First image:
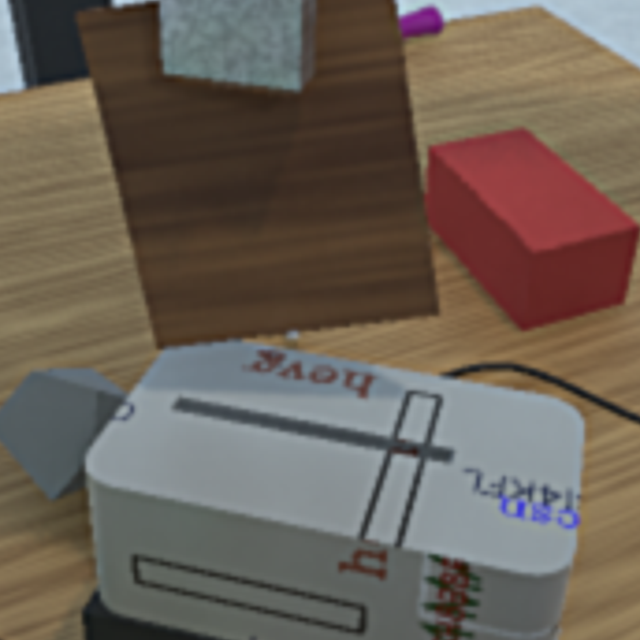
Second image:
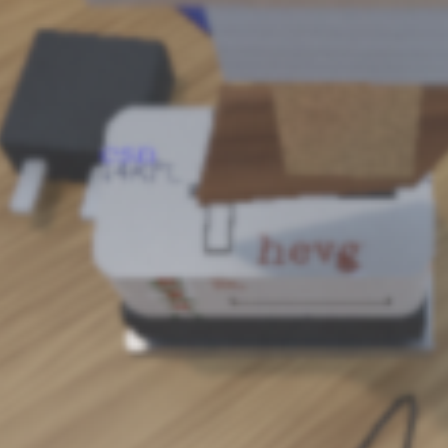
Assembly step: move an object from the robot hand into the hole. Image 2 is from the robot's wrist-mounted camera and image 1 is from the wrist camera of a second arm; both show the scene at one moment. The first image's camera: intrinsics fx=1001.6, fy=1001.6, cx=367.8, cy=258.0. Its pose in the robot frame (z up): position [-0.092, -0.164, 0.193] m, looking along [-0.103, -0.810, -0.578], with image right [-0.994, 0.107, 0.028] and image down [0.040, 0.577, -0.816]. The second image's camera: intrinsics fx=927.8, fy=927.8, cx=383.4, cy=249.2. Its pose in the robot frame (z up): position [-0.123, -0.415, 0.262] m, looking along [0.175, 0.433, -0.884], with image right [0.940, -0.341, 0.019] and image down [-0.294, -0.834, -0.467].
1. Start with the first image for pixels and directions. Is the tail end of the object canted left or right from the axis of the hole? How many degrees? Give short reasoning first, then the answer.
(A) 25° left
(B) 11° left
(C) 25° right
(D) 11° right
Leading end at (297, 329)
30 mm back along its center line: (266, 169)
If it were straight, that would be at (301, 177)
The difference has a component of 35.2 px left
At about 5.98 px/mm, that's 35.2 / 5.98 = 5.9 mm
Its tail end leans asin(5.9 / 30) = 11° that way, so its leading end points right
Answer: B
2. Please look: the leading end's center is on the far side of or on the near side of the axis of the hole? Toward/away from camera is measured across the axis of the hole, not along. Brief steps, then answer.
The first image: leading end at (297, 329), hole at (310, 429)
The second image: leading end at (308, 190), hole at (293, 191)
Let g be the gap along the axis, d the offset away from the first image's camera, and s the offset to the right in the first image
s ≈ -2.8 mm
In the first image it looks 17.6 mm out along the axis: 0.78 g + 0.63 d + 0.01 s = 17.6
In the second image it looks -0.6 mm out along the axis: 0.43 g - 0.9 d - 0.08 s = -0.6
Solving: g = 15.8 mm, d = 8.5 mm
Answer: Far side
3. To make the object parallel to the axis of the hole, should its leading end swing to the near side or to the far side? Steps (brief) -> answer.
If it were straight, the object would be seen about 57° from end-on
It's seen about 68° from end-on
Its tail end leans 68 - 57 = 11° to the far side, so its leading end points to the near side
Answer: Far side
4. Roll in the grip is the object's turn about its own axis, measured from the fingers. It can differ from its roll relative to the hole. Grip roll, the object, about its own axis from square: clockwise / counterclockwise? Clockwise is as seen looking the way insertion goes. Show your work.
Across its leading end, its midline runs from (159, 346) to (440, 312)
Square in the fingers, that would run from (168, 334) to (437, 324)
So it's rolled about 11° counterclockwise
Answer: Counterclockwise
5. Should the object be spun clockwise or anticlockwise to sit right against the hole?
clockwise
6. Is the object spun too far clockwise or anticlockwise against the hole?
anticlockwise
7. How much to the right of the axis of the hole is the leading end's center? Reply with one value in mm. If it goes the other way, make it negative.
-2.8
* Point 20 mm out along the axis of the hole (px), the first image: (313, 336)
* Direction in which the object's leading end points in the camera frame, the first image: [0.15, 0.93, 0.32]
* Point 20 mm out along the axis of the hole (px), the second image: (287, 154)
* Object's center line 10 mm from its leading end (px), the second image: (317, 177)
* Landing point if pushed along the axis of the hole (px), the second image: (312, 218)
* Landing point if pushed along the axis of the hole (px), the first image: (296, 400)
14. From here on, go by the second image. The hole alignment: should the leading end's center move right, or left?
Left
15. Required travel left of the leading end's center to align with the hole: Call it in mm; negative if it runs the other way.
+3.7
